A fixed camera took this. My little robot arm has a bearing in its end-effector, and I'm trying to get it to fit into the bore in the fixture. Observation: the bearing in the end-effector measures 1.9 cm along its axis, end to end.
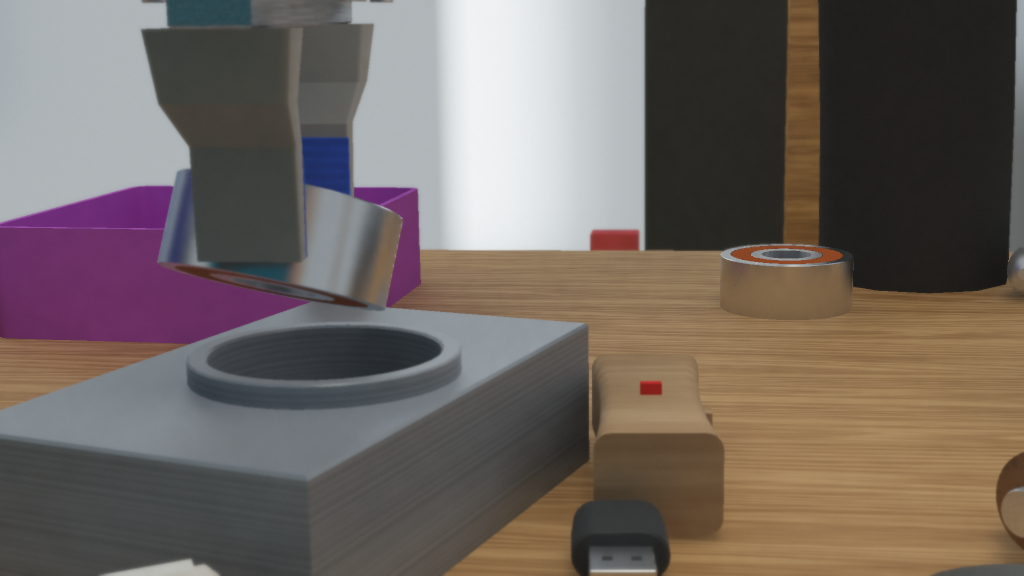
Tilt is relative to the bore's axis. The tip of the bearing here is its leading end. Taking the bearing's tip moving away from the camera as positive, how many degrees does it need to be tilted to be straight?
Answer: 15°
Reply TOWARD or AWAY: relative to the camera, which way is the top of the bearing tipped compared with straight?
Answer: AWAY
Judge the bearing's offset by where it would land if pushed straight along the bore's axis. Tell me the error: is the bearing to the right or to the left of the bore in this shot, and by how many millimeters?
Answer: To the left, 10 millimeters
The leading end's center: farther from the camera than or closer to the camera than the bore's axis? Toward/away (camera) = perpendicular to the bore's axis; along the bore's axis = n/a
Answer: Farther
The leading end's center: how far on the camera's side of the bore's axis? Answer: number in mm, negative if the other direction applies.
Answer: -4
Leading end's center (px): (272, 287)
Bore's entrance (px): (325, 350)
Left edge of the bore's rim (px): (206, 356)
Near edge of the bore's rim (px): (328, 379)
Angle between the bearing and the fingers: 20°
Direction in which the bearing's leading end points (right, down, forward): [-0.19, 0.98, -0.10]
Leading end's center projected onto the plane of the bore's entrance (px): (275, 348)
